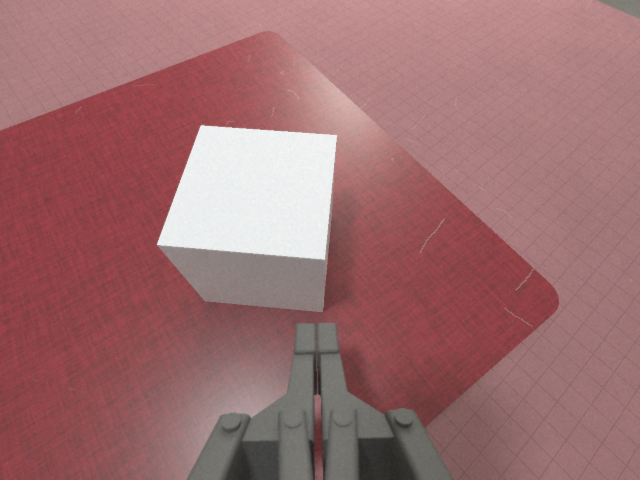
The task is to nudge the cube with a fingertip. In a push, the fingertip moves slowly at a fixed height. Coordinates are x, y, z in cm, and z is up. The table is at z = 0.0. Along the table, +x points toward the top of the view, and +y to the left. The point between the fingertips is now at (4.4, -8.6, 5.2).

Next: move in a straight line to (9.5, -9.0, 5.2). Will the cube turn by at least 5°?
Yes.
